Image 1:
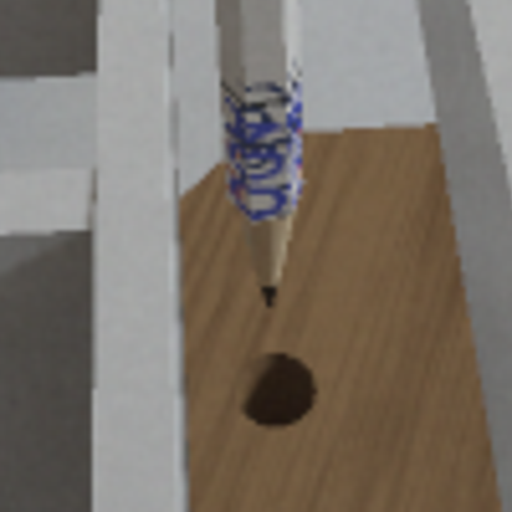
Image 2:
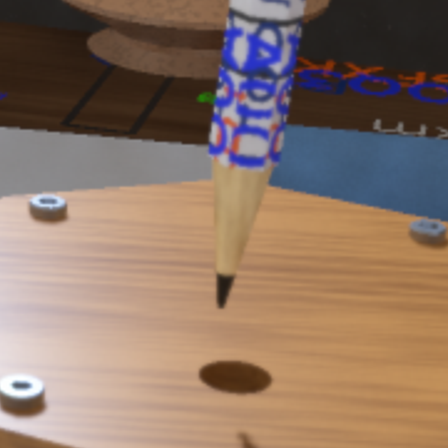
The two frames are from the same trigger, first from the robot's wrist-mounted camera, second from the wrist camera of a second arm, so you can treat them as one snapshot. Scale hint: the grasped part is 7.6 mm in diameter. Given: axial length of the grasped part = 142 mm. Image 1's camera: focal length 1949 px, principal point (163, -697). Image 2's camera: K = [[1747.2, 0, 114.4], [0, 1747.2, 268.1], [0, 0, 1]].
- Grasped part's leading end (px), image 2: (220, 307)
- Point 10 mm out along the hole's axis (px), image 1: (271, 319)
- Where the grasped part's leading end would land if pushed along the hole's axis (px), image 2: (213, 379)
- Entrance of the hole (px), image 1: (275, 389)

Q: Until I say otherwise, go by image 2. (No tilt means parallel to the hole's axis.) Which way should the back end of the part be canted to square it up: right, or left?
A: It should be canted left.

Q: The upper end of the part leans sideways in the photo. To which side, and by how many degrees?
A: Right, 3°
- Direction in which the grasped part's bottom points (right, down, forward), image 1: [0.05, 0.89, 0.46]
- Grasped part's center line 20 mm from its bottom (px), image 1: (263, 167)
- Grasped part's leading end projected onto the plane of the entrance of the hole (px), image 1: (273, 366)
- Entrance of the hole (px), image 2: (235, 376)

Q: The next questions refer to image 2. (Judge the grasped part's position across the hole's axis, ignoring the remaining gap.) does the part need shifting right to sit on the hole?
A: yes
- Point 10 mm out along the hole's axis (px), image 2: (243, 294)
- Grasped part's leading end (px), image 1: (269, 304)

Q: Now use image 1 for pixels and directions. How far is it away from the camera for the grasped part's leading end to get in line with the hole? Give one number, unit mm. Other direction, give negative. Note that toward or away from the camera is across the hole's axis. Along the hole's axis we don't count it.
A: -2.6

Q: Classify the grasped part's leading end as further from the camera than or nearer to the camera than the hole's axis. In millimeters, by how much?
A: 2.6 mm further
